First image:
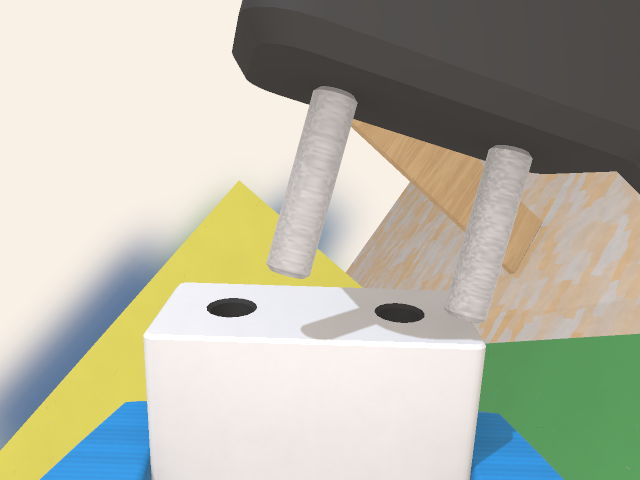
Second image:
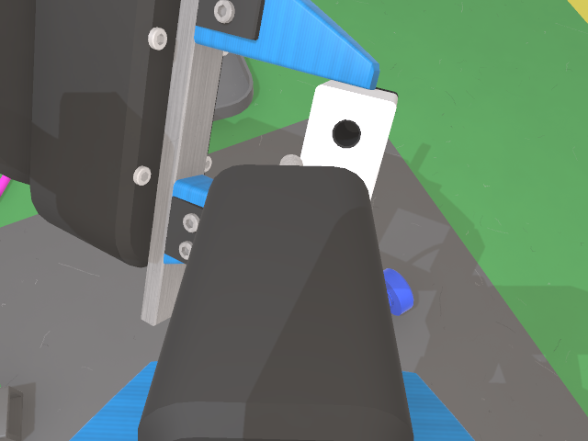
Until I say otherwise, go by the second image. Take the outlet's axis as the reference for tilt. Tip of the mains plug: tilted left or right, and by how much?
Left by 10°

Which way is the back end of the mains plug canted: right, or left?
It's canted right.

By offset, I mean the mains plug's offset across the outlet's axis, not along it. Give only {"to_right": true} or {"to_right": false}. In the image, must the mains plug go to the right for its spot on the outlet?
{"to_right": true}

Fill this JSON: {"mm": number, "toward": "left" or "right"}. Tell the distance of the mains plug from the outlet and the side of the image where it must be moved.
{"mm": 8, "toward": "right"}

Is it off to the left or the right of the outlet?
left

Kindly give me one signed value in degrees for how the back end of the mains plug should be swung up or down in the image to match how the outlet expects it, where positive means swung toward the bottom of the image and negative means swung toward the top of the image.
-16°

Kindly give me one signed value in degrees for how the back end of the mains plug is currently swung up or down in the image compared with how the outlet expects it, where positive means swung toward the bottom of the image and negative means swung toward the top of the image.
+16°

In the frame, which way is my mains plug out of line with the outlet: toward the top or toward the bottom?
bottom

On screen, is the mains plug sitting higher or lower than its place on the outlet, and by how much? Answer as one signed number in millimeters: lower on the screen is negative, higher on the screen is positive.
-5 mm

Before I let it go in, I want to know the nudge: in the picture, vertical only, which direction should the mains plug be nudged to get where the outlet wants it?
Up

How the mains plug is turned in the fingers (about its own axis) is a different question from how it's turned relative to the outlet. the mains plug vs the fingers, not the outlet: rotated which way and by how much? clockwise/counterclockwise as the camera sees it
counterclockwise, 2°

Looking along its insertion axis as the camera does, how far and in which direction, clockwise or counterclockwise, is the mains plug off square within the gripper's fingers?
It's 2° counterclockwise off square in the fingers.

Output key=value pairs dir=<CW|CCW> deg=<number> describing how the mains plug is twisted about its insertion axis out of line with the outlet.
dir=CCW deg=10

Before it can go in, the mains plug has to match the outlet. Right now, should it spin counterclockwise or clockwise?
clockwise
